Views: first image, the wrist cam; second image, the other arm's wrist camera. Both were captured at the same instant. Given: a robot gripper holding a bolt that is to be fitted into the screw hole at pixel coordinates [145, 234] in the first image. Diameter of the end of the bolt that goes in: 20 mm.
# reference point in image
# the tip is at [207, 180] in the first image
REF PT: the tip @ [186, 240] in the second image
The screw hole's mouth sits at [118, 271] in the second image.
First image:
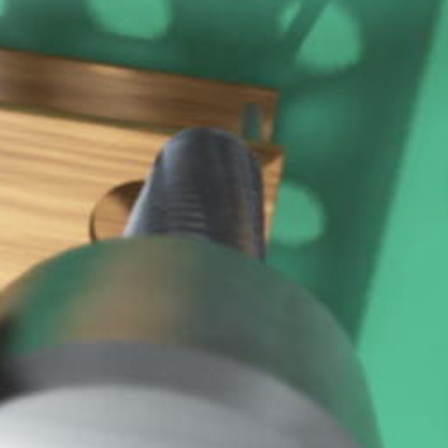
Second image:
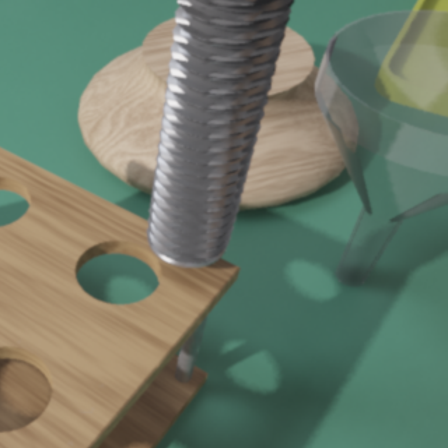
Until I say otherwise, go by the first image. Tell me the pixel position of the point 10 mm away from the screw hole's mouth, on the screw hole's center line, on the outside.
[137, 255]
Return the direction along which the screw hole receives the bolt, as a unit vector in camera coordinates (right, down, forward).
[0.05, -0.38, 0.92]
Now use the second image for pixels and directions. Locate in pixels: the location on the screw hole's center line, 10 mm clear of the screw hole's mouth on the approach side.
[120, 243]
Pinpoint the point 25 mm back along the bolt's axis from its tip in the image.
[202, 159]
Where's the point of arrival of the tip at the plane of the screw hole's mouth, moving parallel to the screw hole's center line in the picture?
[183, 256]
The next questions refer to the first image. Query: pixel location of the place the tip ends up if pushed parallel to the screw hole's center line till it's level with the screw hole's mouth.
[208, 170]
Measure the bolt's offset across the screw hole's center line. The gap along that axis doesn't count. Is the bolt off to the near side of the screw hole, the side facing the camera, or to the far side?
near
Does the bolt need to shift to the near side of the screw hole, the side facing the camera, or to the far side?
far
